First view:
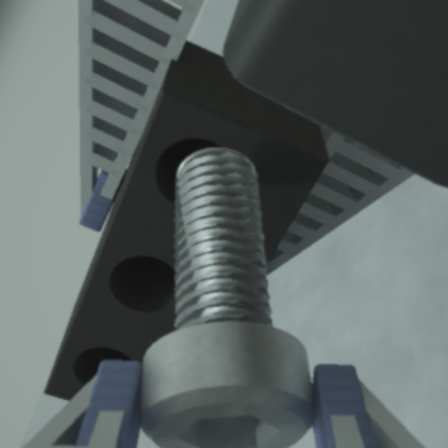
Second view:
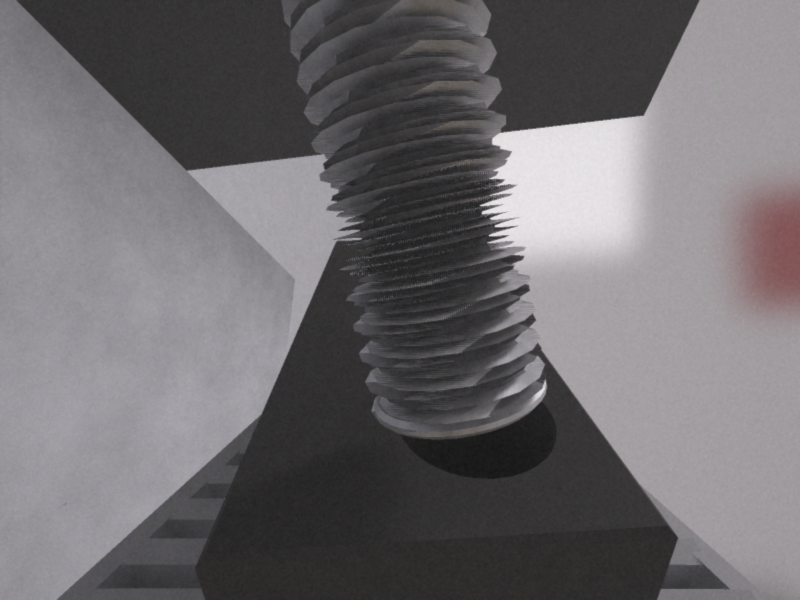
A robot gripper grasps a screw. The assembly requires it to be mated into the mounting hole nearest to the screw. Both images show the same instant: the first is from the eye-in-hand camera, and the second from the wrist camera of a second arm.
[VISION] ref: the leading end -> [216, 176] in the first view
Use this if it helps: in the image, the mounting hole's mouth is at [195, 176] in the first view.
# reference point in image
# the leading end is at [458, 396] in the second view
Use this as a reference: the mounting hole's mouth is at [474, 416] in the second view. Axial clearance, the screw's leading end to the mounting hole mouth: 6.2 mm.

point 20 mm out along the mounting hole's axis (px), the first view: [189, 228]
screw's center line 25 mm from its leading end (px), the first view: [221, 281]
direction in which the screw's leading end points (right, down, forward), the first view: [-0.04, -0.78, 0.62]
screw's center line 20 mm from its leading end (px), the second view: [415, 174]
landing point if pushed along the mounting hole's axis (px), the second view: [456, 449]
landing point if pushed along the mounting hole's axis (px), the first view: [217, 162]

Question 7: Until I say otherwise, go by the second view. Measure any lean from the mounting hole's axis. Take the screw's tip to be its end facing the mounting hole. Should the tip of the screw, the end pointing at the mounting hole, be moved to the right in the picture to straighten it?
No

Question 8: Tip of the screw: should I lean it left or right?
Left.

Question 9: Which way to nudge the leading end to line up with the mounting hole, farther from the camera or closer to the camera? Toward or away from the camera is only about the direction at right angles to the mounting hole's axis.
farther

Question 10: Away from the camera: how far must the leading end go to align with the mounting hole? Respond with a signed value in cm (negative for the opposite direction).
0.52

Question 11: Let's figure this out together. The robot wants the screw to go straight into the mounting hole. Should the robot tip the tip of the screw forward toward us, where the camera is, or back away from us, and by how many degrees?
Back away from us, 12 degrees.

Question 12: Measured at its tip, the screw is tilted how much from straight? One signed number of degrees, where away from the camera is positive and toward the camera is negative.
-12°

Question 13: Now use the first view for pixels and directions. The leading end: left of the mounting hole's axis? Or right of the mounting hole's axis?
right

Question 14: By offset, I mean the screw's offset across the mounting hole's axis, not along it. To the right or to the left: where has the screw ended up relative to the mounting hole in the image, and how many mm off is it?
To the right, 4.1 mm

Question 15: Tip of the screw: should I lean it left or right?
Right.
